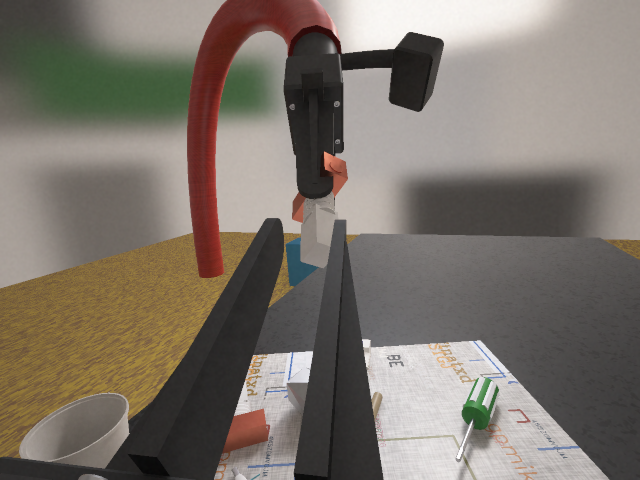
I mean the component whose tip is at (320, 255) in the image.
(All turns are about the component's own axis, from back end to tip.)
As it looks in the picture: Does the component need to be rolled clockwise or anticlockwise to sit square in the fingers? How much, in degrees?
anticlockwise, 32 degrees
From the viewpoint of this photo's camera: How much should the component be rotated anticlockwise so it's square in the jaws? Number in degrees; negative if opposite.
+32
